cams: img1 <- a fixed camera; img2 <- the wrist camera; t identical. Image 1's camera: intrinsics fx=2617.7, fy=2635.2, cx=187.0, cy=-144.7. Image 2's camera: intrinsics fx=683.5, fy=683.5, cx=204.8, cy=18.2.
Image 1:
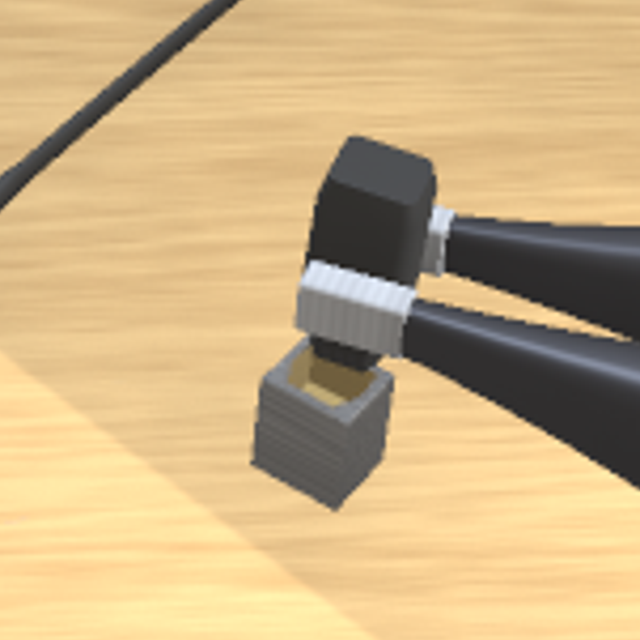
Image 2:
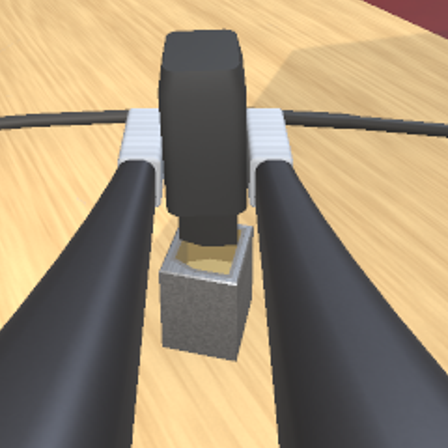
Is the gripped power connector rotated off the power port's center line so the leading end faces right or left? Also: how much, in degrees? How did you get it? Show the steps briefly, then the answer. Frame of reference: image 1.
Leading end at (347, 344)
30 mm back along its center line: (367, 240)
If it were straight, that would be at (362, 236)
The difference has a component of 6.1 px right
At about 4.76 px/mm, that's 6.1 / 4.76 = 1.3 mm
Its top leans asin(1.3 / 30) = 2° that way, so its leading end points left
Answer: Left, 2°

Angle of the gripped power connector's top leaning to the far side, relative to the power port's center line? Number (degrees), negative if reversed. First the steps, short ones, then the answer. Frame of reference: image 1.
If it were straight, the gripped power connector would be seen about 49° from end-on
It's seen about 47° from end-on
Its top leans 49 - 47 = 2° to the near side, so its leading end points to the far side
Answer: -2

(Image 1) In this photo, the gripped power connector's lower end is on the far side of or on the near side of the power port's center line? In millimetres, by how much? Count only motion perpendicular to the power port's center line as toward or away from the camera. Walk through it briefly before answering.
Image 1: leading end at (347, 344), power port at (328, 376)
Image 2: leading end at (208, 223), power port at (208, 247)
Let g be the gap along the axis, d the offset away from image 1's camera, and s the offset to the right in image 1
s ≈ 3.2 mm
In image 1 it looks 7.4 mm out along the axis: 0.74 g + 0.67 d = 7.4
In image 2 it looks 0.2 mm across the axis (right is positive): 0.98 d + 0.22 s = 0.2
Solving: g = 10.5 mm, d = -0.5 mm
Answer: Near side, 0.5 mm

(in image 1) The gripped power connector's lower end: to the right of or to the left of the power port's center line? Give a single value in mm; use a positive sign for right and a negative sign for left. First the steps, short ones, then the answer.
Leading end at (347, 344), power port at (328, 376)
Gap along the axis ≈ 10.4 mm
Pushed straight in, it lands at (342, 380)
Its miss has a component of 14.6 px right
Scale that way ≈ 4.57 px/mm
Offset = 14.6 / 4.57 = 3.2 mm
Answer: 3.2

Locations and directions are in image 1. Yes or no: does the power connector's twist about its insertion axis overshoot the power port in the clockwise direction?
No

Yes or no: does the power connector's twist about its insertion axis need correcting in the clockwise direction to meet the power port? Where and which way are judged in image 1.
Yes
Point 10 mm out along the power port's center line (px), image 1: (332, 341)
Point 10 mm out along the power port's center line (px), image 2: (207, 216)
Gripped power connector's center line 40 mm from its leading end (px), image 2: (202, 86)
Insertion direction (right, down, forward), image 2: [0.01, 0.92, 0.38]
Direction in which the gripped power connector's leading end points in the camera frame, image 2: [0.04, 0.90, 0.43]
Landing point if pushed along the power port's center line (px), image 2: (208, 255)

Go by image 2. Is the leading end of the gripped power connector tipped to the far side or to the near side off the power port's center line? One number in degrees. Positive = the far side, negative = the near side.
3
